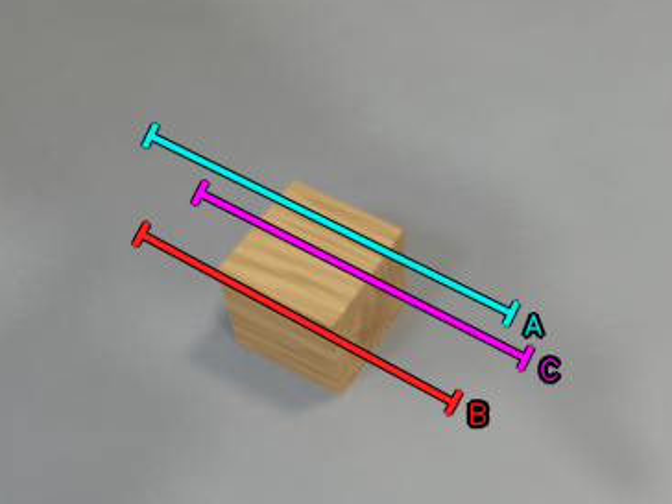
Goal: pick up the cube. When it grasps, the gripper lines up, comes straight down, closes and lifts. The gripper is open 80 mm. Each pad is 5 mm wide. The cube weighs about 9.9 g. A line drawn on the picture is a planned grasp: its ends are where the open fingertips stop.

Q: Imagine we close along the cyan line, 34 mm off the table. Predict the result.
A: The fingers miss it, and close on air.
